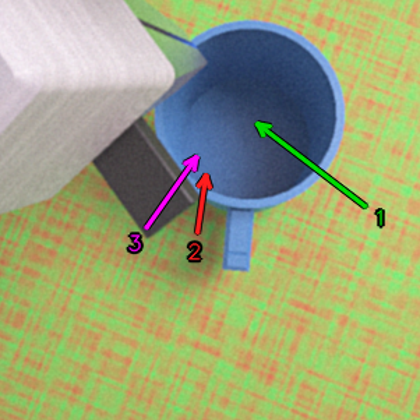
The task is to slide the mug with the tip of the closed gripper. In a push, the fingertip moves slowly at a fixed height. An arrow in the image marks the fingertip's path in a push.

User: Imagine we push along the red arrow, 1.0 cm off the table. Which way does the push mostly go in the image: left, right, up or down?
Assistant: up

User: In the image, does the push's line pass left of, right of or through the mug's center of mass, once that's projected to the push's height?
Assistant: Left of it

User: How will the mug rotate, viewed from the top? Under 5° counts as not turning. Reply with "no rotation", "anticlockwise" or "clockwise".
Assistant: clockwise
